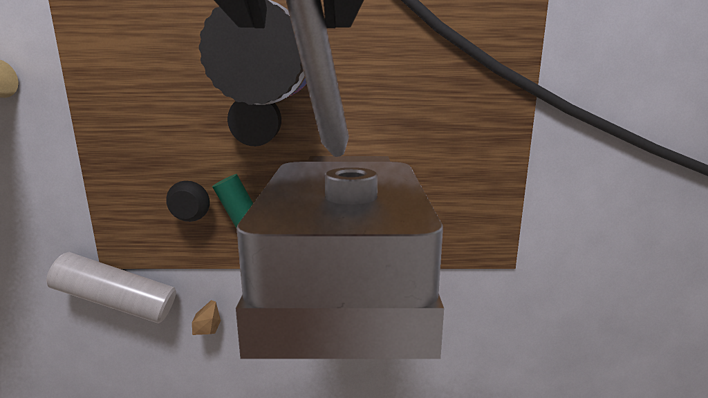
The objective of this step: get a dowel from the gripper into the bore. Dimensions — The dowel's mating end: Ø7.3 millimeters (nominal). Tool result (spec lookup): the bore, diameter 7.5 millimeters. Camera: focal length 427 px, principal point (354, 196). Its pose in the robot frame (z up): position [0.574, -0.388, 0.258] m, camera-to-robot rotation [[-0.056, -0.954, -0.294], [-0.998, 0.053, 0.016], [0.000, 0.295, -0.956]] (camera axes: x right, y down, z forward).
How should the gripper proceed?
Tilt the dowel's tail end 10° to the right and 18° further from the camera, pivoting on its leading end. Shift the dowel 3 mm to the right and 4 mm further from the camera. Then guide it straight in.

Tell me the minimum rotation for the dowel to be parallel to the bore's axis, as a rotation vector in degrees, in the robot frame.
[1, 18, -10]

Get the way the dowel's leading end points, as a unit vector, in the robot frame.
[-0.94, -0.12, -0.31]

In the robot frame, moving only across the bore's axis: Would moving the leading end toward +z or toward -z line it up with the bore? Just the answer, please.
-z
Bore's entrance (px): (351, 173)
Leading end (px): (338, 153)
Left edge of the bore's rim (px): (337, 173)
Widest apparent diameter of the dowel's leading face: 12 px
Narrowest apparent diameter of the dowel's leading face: 6 px
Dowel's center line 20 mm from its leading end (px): (321, 81)
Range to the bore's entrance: 11.9 cm
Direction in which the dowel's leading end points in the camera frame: [0.17, 0.80, 0.57]
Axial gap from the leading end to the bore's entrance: 6 mm
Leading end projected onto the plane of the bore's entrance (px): (338, 176)
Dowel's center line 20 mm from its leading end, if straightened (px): (337, 75)
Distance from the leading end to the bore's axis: 5 mm
